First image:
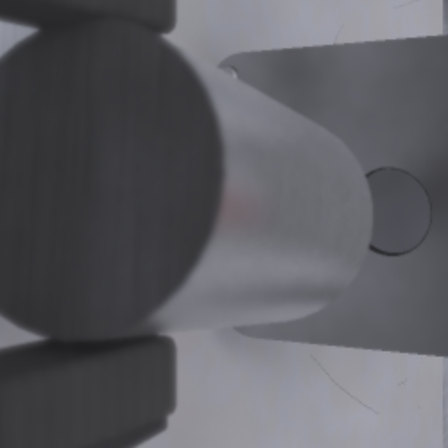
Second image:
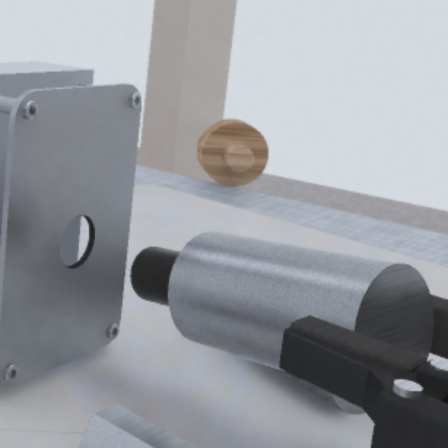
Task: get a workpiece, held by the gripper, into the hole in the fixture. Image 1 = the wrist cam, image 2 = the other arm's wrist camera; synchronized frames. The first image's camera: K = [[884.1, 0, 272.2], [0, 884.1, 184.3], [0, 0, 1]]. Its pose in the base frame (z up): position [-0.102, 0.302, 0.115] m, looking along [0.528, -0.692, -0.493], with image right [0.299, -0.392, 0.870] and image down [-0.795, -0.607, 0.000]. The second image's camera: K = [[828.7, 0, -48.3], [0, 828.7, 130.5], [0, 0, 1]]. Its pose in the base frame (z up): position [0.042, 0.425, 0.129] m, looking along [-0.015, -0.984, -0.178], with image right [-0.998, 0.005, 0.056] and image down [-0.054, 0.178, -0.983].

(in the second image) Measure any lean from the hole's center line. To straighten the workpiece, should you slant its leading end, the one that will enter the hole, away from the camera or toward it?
toward

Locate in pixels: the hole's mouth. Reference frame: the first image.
(388, 211)

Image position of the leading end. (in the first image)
(318, 227)

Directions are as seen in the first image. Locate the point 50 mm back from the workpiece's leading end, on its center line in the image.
(194, 201)

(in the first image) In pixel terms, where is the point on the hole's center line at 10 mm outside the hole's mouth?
(369, 217)

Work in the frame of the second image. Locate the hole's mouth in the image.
(77, 241)

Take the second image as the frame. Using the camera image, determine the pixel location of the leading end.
(149, 272)

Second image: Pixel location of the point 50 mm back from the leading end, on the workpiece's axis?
(293, 307)

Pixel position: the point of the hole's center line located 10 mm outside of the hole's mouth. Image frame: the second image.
(102, 250)

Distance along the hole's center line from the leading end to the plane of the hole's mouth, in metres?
0.0281 m

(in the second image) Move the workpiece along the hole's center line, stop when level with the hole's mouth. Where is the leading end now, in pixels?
(76, 247)

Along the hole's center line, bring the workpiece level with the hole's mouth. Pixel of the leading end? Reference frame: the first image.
(380, 209)

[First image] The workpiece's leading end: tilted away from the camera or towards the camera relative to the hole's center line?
Away

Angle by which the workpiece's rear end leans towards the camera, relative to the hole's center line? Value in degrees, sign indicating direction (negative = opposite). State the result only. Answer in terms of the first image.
11.6

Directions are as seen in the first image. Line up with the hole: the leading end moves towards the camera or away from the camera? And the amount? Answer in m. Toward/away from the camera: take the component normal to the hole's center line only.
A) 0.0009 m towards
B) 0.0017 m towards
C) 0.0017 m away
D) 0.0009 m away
B

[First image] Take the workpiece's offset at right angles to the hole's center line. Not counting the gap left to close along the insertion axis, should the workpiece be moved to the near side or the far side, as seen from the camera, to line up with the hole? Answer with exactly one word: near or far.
near
